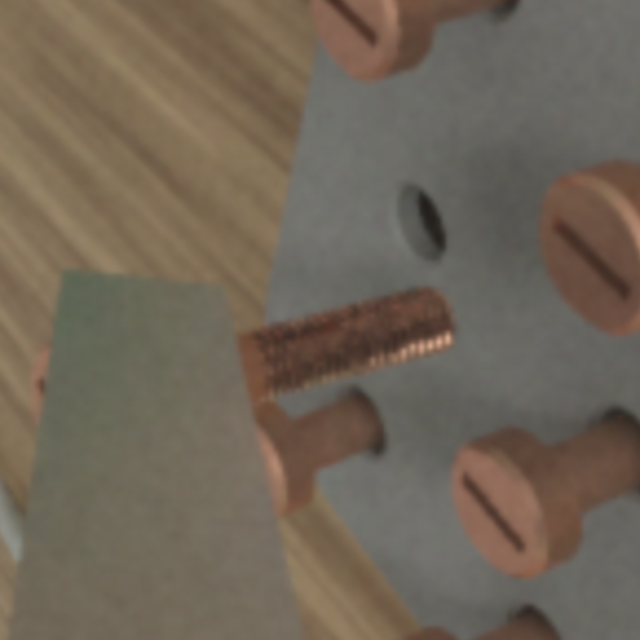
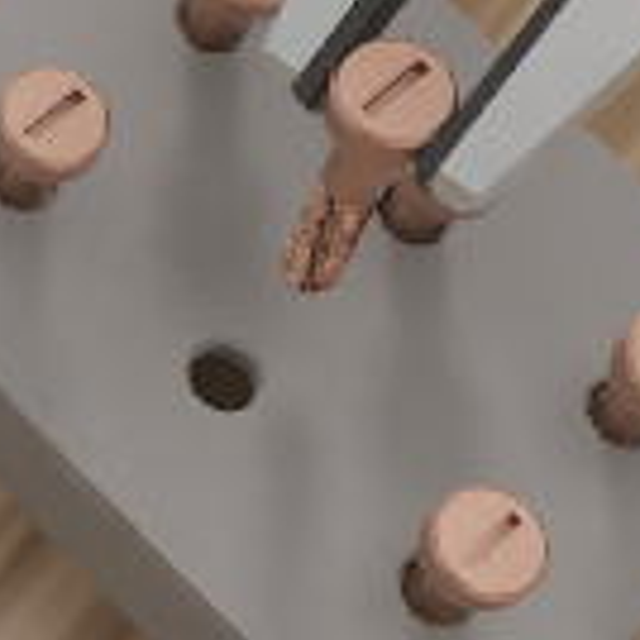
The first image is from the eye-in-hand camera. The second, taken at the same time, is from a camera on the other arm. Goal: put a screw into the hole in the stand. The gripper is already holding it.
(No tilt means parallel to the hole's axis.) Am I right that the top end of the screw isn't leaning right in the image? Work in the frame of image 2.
Yes
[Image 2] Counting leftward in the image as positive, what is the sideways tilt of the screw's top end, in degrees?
6°
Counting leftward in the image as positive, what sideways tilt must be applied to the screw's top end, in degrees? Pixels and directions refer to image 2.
-6°
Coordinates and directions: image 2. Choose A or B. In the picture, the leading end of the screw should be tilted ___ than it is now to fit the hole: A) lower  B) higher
B
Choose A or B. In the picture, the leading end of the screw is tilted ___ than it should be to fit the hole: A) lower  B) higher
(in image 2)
A
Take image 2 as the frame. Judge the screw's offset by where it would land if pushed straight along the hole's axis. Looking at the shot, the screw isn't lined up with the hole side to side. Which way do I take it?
Left
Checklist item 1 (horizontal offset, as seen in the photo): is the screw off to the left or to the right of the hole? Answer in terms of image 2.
Right
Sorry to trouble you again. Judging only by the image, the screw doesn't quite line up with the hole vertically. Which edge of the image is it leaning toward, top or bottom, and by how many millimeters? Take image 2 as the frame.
Top, 7.4 mm
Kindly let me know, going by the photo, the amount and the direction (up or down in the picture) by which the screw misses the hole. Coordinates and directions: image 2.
Up, 7.4 mm
